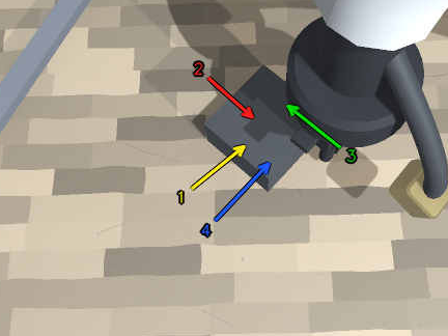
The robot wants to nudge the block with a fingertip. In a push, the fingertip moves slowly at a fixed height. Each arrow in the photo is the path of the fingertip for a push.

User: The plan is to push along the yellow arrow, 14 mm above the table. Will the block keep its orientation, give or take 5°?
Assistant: Yes.
